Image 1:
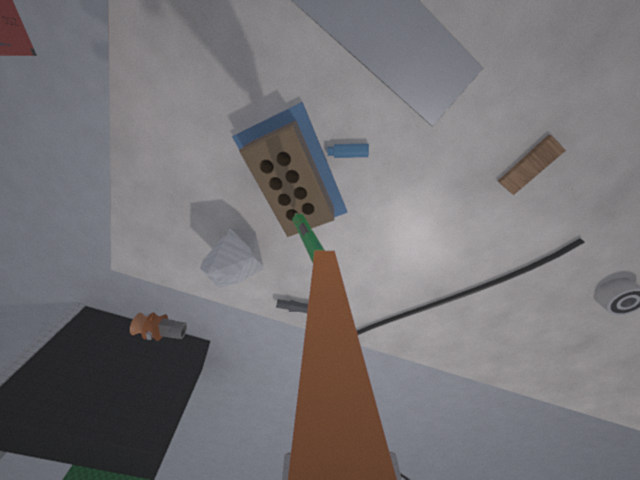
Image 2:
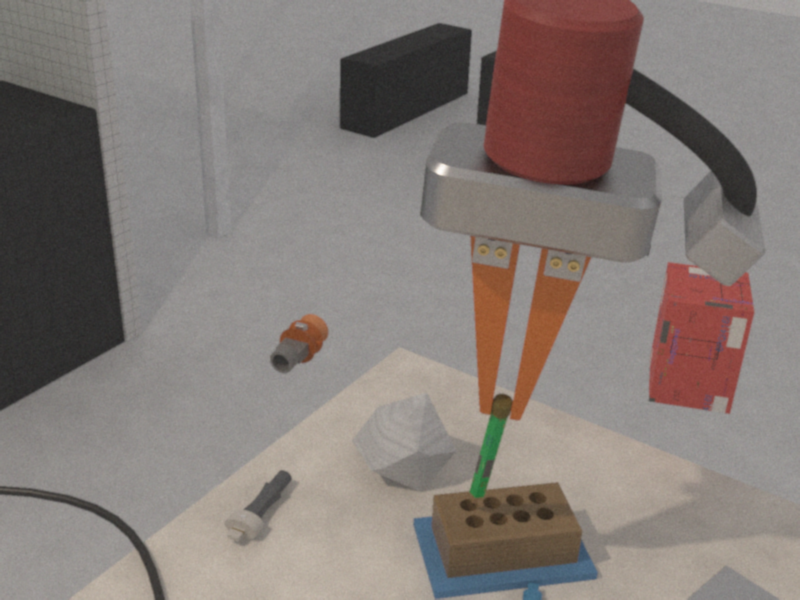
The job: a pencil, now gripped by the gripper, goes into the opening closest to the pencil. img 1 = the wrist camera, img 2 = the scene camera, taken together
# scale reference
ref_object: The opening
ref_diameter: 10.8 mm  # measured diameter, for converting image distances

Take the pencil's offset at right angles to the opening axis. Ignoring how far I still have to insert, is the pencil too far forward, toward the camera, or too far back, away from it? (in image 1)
It's too far forward.
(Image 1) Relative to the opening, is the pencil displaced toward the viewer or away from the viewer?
Toward the viewer
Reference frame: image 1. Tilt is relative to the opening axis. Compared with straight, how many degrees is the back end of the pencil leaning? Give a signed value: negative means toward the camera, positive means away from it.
-12°
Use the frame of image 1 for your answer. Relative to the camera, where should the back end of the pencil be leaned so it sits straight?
Away from the camera
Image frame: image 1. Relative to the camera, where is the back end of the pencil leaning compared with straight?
Toward the camera
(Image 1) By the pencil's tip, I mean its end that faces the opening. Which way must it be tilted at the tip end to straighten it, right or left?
right
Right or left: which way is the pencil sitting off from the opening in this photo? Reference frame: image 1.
right
